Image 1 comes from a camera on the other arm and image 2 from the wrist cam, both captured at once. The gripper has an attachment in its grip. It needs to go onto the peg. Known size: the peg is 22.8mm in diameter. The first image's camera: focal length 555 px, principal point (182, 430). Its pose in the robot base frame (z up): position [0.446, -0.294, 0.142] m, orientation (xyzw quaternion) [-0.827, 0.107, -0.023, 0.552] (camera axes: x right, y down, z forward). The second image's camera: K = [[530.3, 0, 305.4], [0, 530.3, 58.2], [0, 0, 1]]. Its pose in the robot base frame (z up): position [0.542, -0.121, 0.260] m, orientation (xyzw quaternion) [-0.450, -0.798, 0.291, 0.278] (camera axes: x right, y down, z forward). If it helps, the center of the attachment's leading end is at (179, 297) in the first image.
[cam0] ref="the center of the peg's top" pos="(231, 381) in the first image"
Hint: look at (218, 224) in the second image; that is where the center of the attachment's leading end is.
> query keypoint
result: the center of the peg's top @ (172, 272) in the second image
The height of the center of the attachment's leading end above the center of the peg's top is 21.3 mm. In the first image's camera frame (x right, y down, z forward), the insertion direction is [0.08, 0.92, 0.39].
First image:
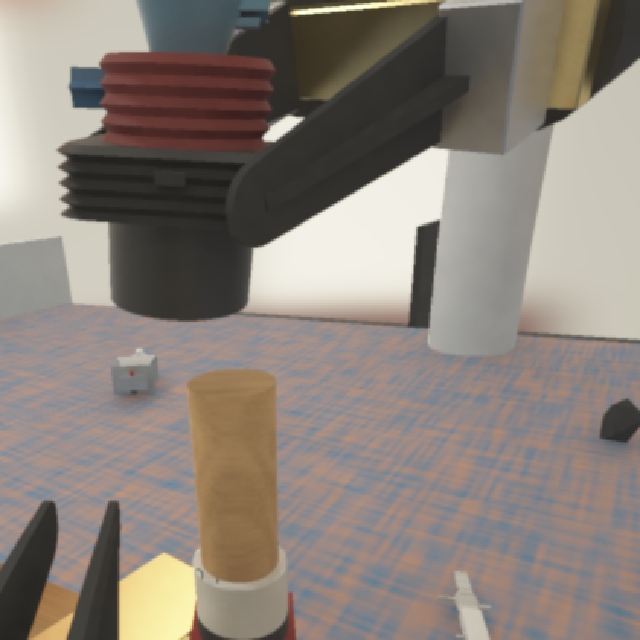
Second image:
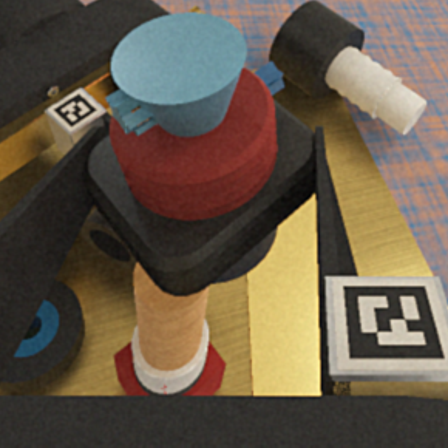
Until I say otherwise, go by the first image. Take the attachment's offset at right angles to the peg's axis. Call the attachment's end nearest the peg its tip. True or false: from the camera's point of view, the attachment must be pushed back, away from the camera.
False
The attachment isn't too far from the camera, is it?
Yes, it is.
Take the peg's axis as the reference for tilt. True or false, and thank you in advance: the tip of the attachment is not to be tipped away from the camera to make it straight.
True
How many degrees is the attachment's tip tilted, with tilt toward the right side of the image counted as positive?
-7°
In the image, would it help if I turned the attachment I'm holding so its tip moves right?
Yes
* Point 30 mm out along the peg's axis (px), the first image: (225, 260)
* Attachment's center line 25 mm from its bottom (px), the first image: (183, 190)
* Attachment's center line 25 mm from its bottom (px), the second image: (207, 174)
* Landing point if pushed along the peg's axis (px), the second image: (213, 258)
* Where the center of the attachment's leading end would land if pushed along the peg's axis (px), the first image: (186, 378)
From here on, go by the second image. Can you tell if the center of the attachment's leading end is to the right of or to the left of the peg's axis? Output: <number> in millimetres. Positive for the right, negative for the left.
+12.0
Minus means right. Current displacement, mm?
-12.0 mm
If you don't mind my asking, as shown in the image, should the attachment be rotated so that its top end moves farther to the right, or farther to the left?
Its top end should move 10° farther to the right.
